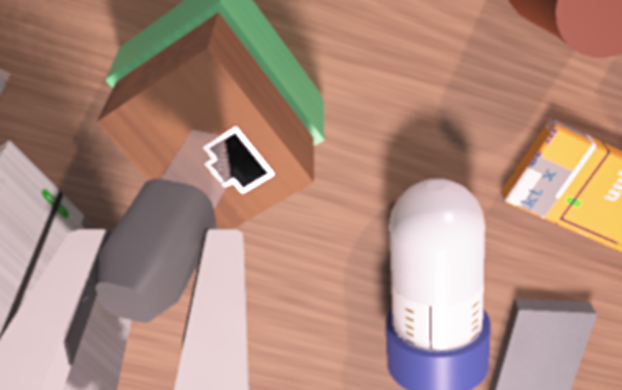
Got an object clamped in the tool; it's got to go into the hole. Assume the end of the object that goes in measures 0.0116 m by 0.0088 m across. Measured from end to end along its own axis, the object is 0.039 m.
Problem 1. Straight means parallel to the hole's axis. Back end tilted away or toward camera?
away
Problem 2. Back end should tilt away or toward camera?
toward
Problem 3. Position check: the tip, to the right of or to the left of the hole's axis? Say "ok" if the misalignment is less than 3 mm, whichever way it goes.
Left
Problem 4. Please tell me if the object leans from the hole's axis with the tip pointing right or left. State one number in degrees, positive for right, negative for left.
+14
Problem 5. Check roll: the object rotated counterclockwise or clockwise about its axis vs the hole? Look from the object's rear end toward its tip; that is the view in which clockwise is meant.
Clockwise
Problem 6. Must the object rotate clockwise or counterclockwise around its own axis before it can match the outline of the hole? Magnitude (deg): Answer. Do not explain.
34° counterclockwise
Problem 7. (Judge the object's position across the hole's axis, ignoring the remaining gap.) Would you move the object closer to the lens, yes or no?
No
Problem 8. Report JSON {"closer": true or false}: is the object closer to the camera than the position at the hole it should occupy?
{"closer": true}
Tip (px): (212, 154)
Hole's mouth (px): (239, 160)
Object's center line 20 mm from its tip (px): (170, 225)
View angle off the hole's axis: 30°
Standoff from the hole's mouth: 8.8 mm
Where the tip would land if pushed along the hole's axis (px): (216, 133)
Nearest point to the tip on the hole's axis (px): (235, 182)
